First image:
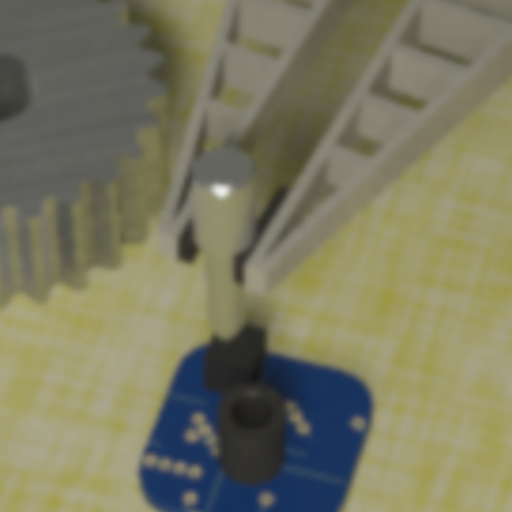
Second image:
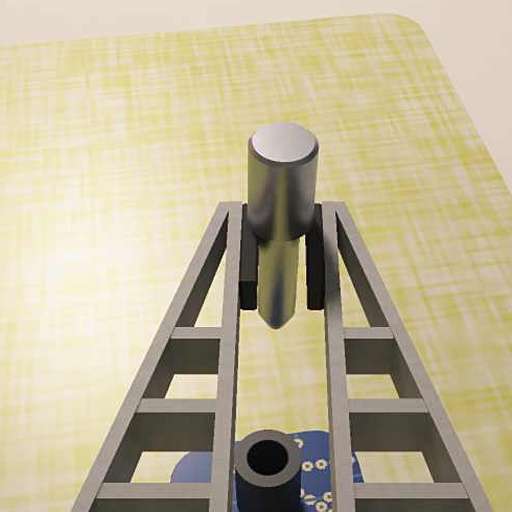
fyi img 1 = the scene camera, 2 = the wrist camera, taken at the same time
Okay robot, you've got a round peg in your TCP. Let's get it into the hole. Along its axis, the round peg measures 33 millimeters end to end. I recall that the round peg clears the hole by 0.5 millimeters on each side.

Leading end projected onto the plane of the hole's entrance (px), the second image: [276, 427]
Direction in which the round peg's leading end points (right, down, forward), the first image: [0.03, 0.61, 0.79]
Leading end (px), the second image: [275, 323]
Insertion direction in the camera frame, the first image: [0.02, 0.57, 0.82]
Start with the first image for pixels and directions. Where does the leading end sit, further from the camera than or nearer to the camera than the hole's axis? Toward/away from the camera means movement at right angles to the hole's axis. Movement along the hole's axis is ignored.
Nearer
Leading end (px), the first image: [226, 333]
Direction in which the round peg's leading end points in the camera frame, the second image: [-0.03, 0.71, 0.71]
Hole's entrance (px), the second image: [267, 457]
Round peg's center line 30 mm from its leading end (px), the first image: [223, 182]
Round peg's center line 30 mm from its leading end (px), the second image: [282, 159]
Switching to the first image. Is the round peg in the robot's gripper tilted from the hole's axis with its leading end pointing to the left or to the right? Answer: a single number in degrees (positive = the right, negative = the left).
1
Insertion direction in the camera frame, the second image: [0.00, 0.74, 0.68]
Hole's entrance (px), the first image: [251, 411]
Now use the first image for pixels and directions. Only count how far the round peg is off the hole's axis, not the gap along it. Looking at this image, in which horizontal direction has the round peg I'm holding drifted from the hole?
To the left.
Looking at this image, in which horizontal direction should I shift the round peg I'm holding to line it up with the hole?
To the right.
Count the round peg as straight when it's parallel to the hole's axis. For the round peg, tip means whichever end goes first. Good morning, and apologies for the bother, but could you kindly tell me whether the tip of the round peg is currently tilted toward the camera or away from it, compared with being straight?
Toward
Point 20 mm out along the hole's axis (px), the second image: [266, 374]
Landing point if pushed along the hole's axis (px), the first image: [227, 435]
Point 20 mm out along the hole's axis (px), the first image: [252, 328]
